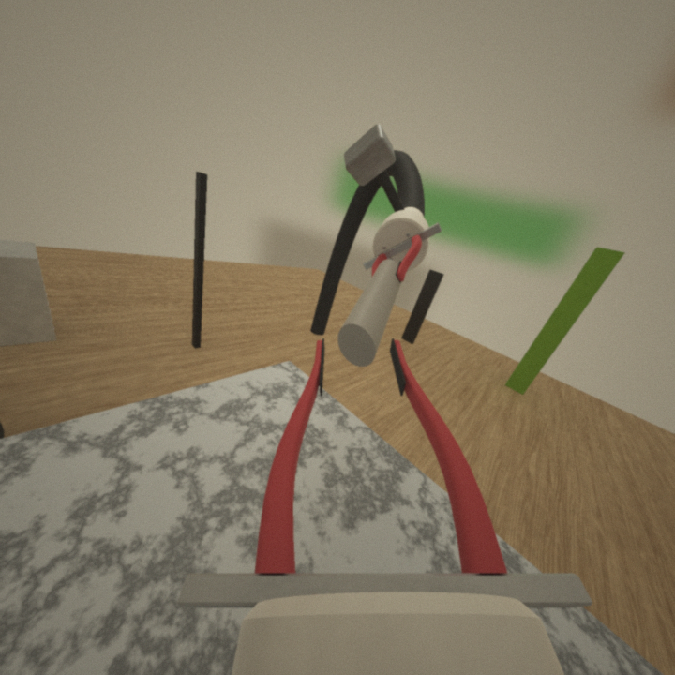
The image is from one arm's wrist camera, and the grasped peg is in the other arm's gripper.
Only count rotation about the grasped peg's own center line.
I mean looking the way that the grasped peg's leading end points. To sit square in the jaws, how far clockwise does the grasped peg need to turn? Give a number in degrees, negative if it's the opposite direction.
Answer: 20

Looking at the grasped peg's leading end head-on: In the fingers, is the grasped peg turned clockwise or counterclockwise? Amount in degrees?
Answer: clockwise, 20°

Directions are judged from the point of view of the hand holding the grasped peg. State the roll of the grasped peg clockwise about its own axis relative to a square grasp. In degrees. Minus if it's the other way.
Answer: -20

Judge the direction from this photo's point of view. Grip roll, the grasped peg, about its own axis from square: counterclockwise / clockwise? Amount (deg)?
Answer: clockwise, 20°
